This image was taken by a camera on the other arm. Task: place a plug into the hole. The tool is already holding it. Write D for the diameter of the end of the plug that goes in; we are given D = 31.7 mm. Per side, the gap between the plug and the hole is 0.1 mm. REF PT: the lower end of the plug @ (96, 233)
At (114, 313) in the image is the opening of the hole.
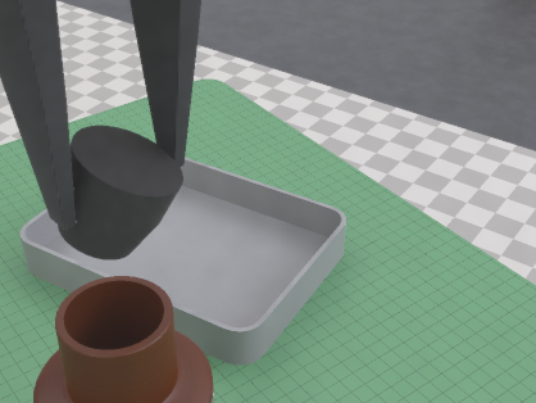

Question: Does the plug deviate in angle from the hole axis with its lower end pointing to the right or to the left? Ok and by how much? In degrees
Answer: Left, 25°
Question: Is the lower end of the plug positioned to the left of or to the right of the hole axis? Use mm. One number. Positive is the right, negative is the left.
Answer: -2.0
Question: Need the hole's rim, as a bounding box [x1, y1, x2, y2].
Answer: [64, 280, 164, 349]
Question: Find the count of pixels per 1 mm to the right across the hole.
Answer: 3.2
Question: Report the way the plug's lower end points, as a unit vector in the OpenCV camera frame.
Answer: [-0.42, 0.78, 0.47]
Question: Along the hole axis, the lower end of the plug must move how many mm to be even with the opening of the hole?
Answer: 31.5 mm
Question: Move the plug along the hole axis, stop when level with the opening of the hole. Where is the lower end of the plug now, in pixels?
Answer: (107, 310)
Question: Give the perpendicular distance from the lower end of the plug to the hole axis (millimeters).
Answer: 2.8 mm
